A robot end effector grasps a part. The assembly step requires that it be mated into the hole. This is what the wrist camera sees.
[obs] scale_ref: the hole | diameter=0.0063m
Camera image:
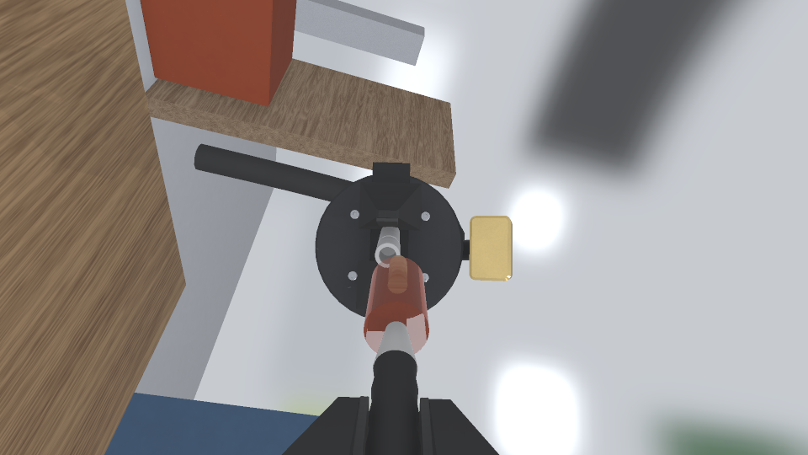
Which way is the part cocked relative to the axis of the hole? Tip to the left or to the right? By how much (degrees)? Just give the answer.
1° right
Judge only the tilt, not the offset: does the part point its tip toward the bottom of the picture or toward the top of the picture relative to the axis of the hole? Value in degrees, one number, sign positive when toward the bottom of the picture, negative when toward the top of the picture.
-10
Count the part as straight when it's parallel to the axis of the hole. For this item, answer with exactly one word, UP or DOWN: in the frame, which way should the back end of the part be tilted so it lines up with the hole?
UP
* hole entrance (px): (387, 255)
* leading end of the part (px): (398, 262)
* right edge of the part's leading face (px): (407, 262)
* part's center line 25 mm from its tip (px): (397, 299)
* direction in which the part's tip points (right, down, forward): [0.00, -0.32, 0.95]
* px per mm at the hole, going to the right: 2.8
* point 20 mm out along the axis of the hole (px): (385, 269)
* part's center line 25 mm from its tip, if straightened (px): (398, 285)
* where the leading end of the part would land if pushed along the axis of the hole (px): (398, 255)
